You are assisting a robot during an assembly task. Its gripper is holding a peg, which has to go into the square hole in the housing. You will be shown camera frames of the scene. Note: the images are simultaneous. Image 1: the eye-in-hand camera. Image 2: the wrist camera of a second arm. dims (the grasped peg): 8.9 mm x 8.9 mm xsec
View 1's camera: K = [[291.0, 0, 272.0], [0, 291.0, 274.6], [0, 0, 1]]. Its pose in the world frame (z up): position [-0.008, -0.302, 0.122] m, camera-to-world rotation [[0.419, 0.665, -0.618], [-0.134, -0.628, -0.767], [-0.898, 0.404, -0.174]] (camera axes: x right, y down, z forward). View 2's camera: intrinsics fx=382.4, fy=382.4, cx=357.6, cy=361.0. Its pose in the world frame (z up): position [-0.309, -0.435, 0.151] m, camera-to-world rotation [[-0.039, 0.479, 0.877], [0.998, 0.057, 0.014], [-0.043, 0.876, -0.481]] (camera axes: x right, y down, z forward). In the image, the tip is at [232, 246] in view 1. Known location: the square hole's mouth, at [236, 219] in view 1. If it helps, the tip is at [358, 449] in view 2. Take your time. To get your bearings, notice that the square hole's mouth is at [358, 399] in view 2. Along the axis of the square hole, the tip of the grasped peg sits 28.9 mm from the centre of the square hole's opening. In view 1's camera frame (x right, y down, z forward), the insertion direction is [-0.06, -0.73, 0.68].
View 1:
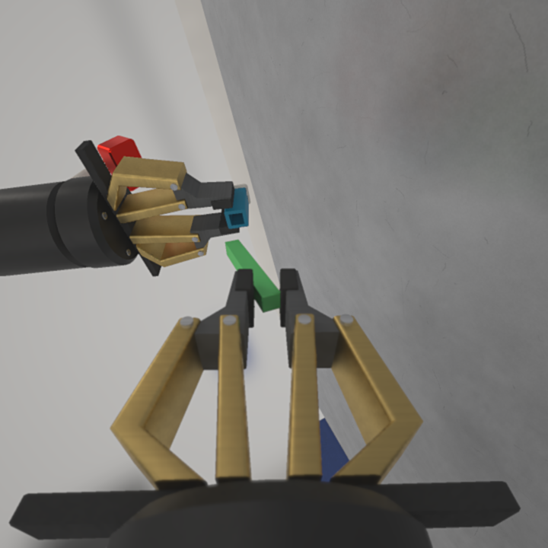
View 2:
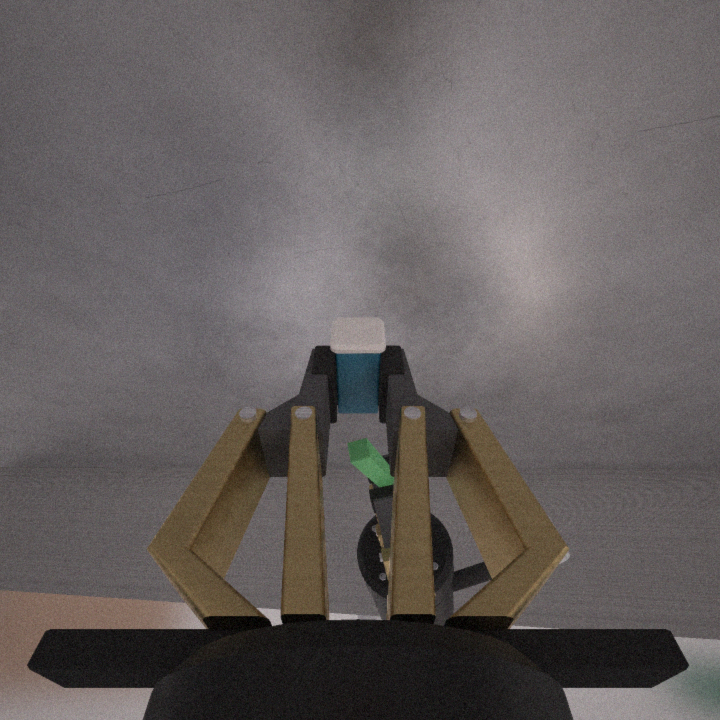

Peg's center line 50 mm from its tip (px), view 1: [257, 282]
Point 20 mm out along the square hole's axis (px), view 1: [235, 237]
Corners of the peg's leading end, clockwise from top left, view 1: [225, 242], [237, 239], [238, 251], [227, 253]
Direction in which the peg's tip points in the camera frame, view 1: [-0.37, -0.44, 0.82]
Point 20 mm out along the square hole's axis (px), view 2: [358, 432]
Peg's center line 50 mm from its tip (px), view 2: [382, 474]
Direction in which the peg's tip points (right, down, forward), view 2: [-0.27, -0.47, -0.84]
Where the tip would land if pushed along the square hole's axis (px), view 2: [358, 403]
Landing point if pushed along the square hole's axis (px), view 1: [233, 219]
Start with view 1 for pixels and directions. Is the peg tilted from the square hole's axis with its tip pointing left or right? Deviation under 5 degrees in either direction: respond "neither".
Left
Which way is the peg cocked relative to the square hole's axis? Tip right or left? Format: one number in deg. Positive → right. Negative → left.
-16
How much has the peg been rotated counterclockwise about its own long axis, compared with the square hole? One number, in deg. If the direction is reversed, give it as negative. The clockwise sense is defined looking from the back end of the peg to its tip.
-7
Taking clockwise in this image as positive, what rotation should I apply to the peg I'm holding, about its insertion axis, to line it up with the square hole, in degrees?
-7°
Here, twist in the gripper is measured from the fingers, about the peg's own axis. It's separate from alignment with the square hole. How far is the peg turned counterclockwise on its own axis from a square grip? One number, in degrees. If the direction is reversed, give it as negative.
3
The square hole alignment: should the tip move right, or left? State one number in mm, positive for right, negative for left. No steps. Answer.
2
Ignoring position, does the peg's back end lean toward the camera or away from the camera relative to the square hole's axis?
Toward
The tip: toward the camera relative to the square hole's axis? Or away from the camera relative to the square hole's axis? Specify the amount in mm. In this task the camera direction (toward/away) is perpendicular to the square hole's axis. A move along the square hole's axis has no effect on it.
0 mm
